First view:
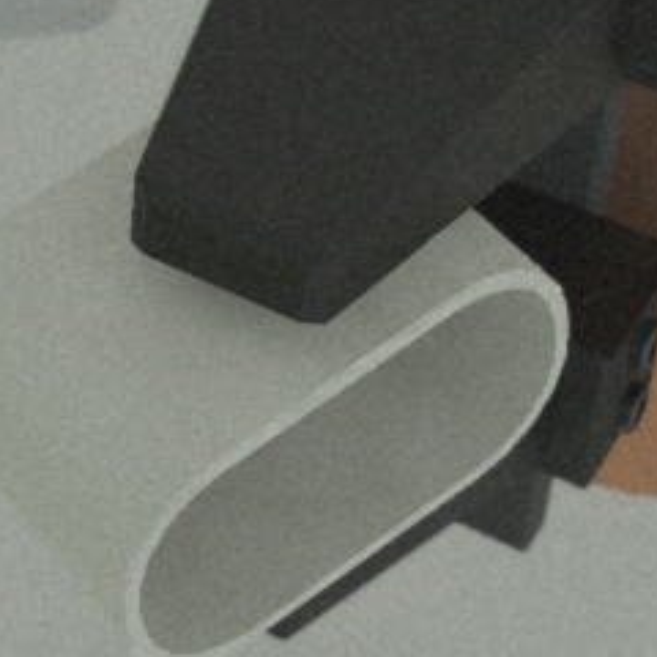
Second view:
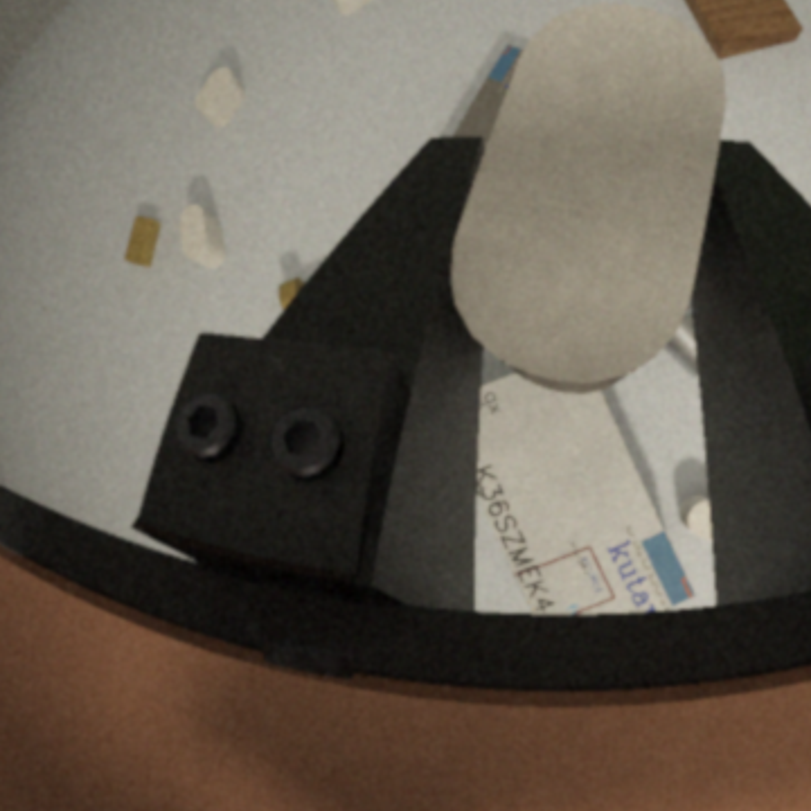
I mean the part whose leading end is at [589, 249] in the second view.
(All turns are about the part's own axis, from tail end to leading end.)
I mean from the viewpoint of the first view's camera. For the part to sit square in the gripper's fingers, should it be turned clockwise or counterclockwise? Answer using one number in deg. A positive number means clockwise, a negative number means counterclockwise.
14
